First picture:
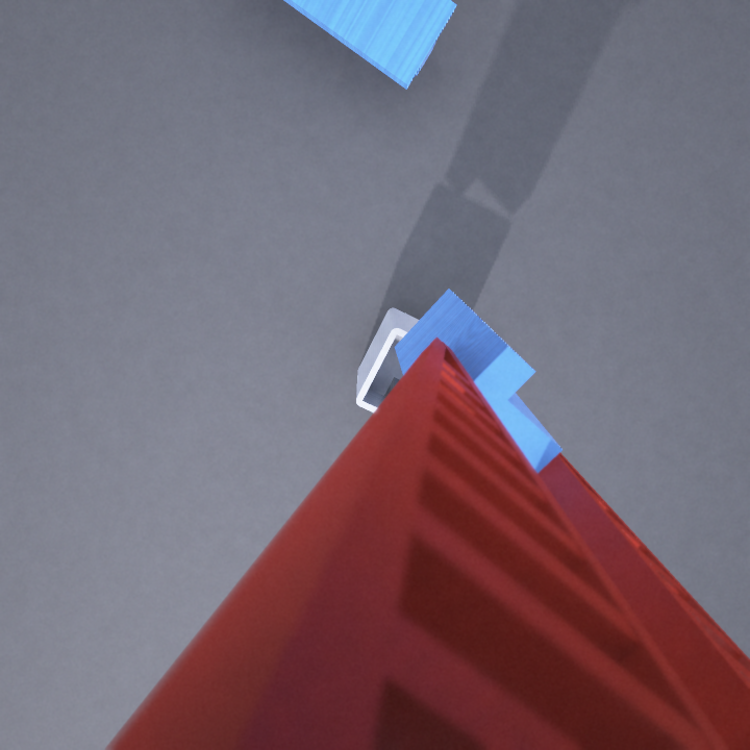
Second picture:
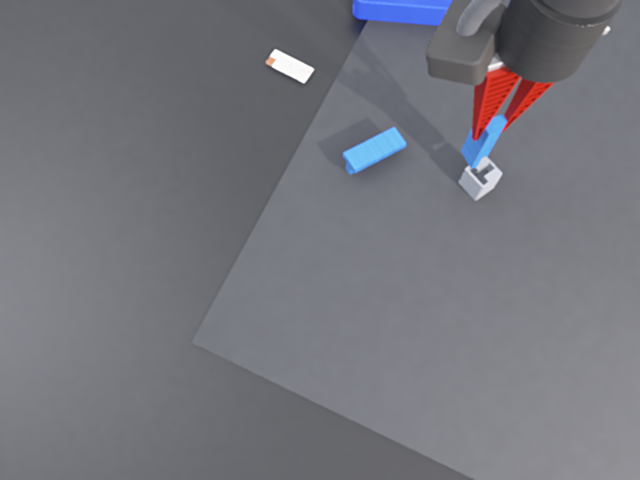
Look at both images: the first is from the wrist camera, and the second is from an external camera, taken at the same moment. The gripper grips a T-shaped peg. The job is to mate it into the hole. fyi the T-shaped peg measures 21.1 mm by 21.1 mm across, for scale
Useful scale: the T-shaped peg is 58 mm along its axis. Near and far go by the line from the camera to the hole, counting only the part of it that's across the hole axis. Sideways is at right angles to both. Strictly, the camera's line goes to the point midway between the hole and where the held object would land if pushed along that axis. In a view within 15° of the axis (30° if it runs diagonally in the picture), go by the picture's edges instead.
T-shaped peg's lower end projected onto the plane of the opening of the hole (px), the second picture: (474, 158)
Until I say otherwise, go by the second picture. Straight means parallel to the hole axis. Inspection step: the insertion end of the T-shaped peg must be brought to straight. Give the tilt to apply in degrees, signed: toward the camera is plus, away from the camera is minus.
-2°
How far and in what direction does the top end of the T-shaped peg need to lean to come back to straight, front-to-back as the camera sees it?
2° toward the camera
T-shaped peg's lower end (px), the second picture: (475, 156)
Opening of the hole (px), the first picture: (413, 384)
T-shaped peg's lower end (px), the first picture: (449, 343)
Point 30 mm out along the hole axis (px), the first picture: (422, 426)
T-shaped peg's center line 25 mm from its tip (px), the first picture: (468, 371)
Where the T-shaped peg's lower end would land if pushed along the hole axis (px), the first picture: (447, 340)
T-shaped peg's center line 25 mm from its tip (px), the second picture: (483, 141)
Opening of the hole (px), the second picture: (483, 171)
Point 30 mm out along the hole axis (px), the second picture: (493, 155)
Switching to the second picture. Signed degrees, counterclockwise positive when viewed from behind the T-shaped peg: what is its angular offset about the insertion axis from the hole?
-16
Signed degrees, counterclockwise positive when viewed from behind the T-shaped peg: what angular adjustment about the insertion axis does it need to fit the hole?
+16
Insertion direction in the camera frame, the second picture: [-0.03, 0.37, 0.93]
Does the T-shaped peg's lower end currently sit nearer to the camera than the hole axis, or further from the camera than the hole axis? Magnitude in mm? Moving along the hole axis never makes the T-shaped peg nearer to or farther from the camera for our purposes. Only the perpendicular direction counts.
8.3 mm further
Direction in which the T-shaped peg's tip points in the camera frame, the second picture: [-0.05, 0.40, 0.91]
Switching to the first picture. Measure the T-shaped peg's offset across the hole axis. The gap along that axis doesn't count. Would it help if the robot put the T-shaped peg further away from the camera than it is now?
Yes
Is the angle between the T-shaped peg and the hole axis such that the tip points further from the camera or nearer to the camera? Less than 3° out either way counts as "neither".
neither
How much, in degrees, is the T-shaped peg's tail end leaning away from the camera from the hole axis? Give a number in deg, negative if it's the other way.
1
